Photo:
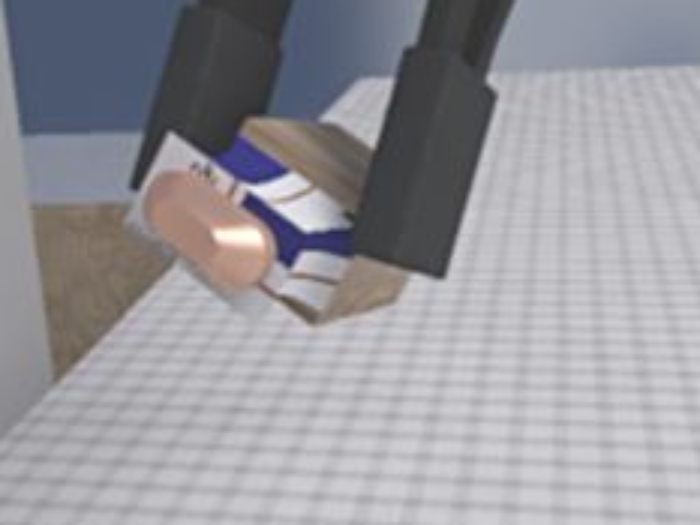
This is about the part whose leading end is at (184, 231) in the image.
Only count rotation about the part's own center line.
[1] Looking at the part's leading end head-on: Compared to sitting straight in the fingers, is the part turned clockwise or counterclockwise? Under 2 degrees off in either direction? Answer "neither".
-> clockwise
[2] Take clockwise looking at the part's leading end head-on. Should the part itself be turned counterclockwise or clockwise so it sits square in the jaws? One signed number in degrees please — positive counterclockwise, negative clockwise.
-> 19
